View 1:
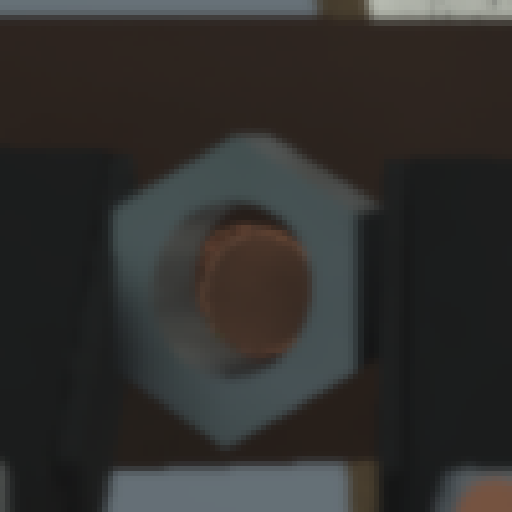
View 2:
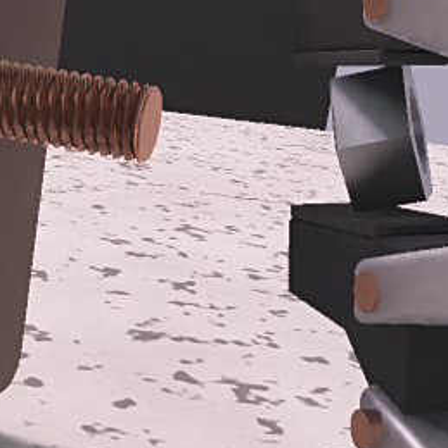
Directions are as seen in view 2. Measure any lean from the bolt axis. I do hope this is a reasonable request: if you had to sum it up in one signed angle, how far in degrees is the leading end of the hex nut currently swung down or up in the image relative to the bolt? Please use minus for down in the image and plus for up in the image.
-21°

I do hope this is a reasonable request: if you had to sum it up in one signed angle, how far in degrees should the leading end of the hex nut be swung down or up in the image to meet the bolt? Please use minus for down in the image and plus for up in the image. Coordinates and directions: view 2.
+21°

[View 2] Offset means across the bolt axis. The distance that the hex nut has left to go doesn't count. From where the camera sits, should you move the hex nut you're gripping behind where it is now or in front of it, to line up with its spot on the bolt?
In front

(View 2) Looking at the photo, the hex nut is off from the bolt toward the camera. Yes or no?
No

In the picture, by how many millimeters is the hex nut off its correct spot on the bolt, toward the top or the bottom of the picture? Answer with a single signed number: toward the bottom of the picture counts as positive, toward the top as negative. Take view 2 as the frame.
-2 mm

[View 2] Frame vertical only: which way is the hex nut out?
Toward the top

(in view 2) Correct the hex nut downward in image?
Yes

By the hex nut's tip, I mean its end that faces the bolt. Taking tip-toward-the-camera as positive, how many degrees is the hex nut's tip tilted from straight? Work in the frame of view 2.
-3 degrees

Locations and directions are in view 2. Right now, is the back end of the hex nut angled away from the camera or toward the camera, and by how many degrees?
Toward the camera, 3 degrees
